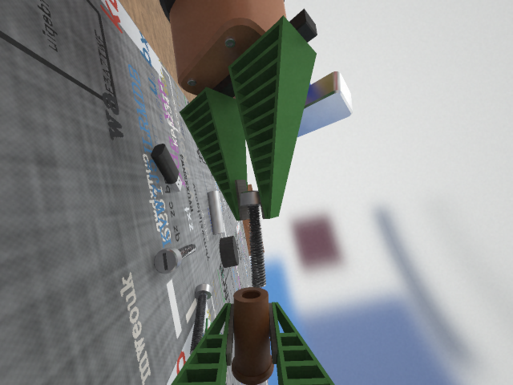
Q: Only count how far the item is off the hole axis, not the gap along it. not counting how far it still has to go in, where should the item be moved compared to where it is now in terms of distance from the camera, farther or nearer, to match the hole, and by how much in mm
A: nearer, 4.7 mm

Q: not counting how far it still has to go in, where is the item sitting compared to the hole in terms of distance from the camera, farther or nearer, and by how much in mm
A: farther, 4.7 mm

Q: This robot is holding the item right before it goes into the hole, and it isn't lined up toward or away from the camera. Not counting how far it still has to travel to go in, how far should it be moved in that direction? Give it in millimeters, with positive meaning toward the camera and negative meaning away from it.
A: +4.7 mm

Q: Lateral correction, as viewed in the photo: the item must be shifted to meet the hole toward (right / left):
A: Left

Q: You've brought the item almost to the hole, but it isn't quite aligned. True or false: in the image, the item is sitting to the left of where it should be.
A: False

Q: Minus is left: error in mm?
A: 4.4 mm

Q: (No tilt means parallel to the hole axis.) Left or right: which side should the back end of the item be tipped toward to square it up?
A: Right

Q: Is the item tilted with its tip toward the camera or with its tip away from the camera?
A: It's tilted 2° with its tip toward the camera.

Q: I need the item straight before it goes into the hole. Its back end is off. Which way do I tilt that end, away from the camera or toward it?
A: Toward the camera.
